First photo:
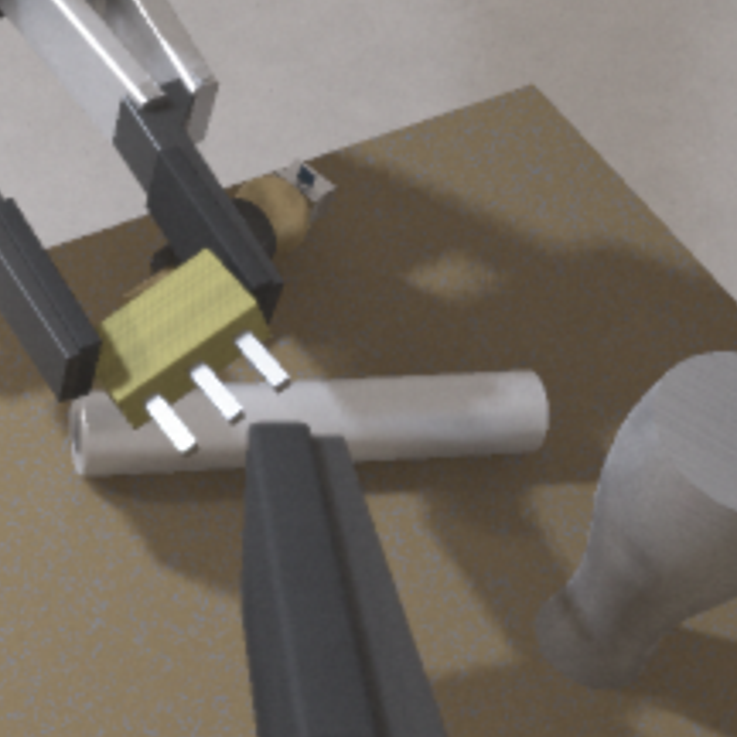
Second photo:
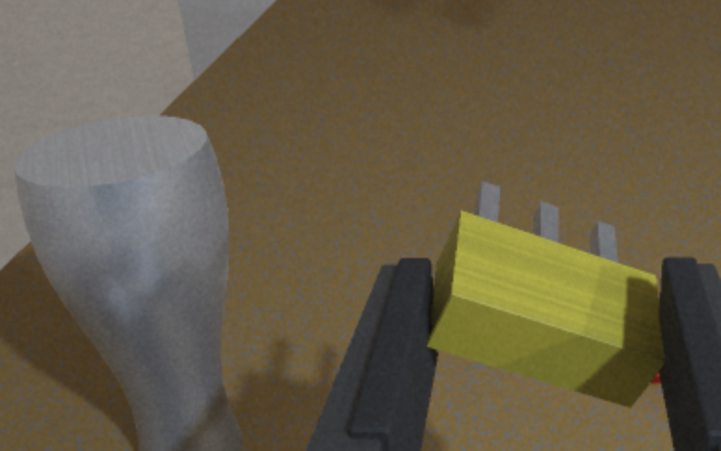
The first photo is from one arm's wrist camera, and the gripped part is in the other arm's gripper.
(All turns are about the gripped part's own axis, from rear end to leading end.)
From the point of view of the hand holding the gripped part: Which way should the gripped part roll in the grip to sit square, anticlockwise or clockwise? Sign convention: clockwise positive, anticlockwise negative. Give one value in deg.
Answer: -23.8
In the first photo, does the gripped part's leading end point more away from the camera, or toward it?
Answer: Toward
